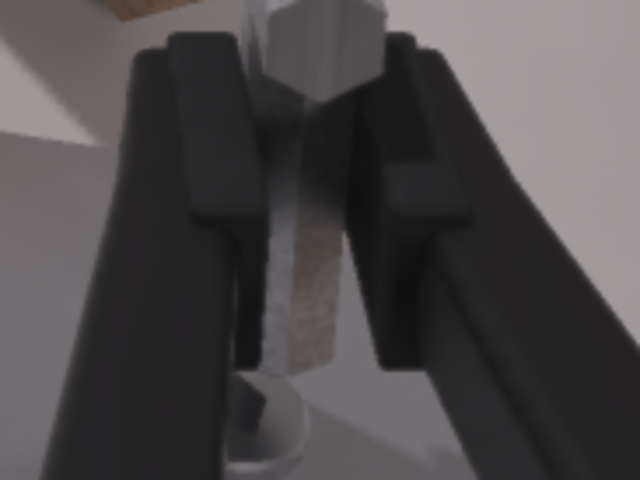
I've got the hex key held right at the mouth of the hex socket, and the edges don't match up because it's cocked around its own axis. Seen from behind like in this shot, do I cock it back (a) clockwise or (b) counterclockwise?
a
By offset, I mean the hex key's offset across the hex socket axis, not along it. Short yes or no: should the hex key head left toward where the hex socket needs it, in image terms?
Yes
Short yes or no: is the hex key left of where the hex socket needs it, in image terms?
No
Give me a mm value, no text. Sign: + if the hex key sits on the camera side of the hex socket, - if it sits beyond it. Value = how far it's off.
-3
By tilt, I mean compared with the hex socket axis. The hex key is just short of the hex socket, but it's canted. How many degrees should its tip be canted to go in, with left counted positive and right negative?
+14°
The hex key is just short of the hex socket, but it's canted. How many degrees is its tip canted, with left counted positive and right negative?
-14°
